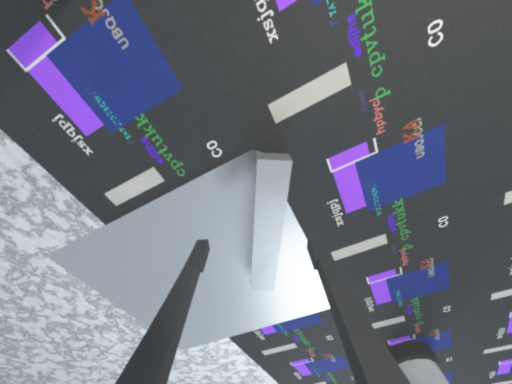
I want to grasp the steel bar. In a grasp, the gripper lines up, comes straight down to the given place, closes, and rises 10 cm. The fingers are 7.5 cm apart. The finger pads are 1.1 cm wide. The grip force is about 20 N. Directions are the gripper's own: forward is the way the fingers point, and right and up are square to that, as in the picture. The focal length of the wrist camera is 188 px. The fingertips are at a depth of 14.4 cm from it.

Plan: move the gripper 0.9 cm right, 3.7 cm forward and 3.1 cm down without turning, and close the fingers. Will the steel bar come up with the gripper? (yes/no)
no

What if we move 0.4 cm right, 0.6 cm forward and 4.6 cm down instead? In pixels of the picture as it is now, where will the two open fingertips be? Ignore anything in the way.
[222, 276] and [304, 275]

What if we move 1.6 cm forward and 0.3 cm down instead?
[213, 233] and [301, 231]

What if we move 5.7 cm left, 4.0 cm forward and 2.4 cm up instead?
[152, 193] and [235, 191]

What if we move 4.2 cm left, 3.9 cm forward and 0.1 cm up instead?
[173, 215] and [252, 213]
